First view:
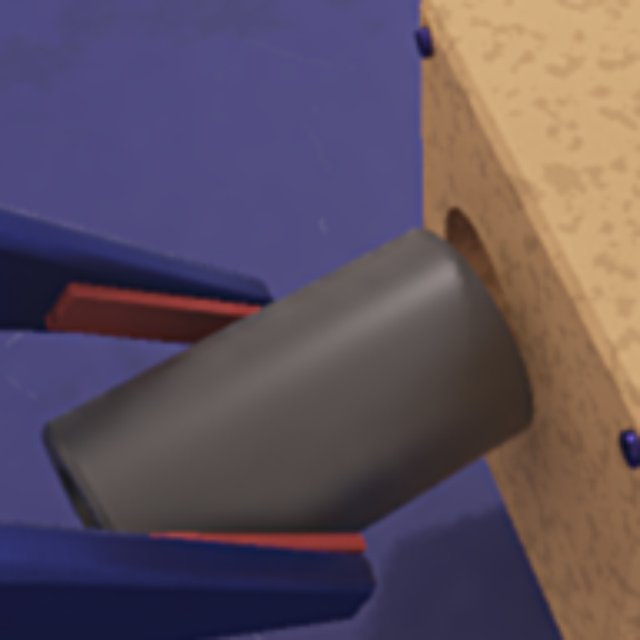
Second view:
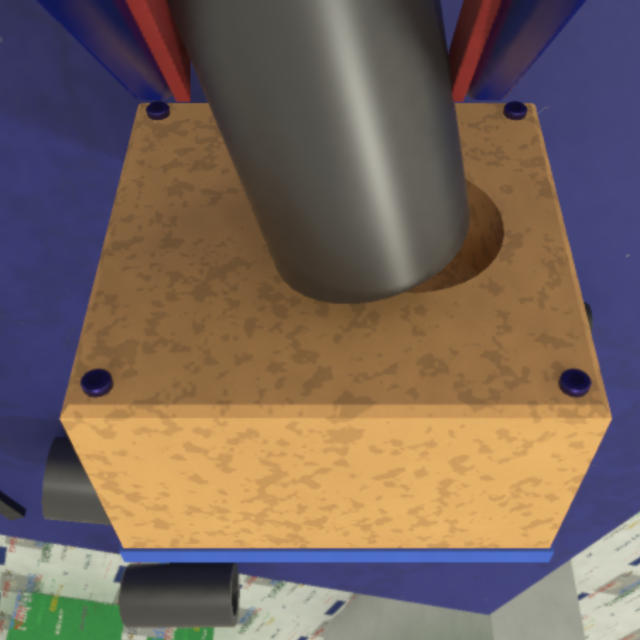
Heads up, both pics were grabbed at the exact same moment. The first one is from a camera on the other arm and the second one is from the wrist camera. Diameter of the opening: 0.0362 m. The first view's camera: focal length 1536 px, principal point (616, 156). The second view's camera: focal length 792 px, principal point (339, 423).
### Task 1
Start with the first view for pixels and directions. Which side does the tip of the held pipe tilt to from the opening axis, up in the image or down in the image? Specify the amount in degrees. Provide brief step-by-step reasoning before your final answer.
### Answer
Tip at (466, 330)
50 mm back along its center line: (171, 500)
If it were straight, that would be at (140, 431)
The difference has a component of 73.7 px down in the image
At about 7.06 px/mm, that's 73.7 / 7.06 = 10.4 mm
Its rear end leans asin(10.4 / 50) = 12° that way, so its tip points up in the image
=> 12° up
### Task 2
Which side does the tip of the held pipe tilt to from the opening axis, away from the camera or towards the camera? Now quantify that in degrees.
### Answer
7° away
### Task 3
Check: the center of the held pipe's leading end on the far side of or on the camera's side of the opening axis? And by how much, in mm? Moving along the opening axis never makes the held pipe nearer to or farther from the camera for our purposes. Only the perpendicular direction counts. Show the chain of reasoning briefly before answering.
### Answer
The first view: tip at (466, 330), opening at (482, 313)
The second view: tip at (369, 230), opening at (408, 224)
Let g be the gap along the axis, d the offset away from the first view's camera, and s the offset downward in the first view
s ≈ 1.9 mm
In the first view it looks 3.0 mm out along the axis: 0.97 g + 0.22 d = 3.0
In the second view it looks -6.9 mm across the axis (right is positive): 0.46 d - 0.89 s = -6.9
Solving: g = 5.7 mm, d = -11.3 mm
=> 11.3 mm to the camera's side
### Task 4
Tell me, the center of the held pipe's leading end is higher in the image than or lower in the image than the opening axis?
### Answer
lower
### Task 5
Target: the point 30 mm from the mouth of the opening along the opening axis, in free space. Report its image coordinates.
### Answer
(302, 368)
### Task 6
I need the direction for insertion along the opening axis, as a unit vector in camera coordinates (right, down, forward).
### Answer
[0.91, -0.25, 0.33]
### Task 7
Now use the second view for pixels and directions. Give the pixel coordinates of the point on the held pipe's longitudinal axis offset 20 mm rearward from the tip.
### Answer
(342, 133)
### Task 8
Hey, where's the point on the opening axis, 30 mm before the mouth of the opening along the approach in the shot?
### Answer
(421, 76)
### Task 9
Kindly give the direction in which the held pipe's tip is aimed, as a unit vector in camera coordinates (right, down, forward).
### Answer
[0.24, 0.58, 0.78]
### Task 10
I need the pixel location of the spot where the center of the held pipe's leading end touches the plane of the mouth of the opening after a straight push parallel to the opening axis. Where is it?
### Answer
(368, 254)
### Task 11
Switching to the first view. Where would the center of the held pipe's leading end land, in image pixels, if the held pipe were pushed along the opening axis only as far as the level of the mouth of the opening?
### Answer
(500, 320)
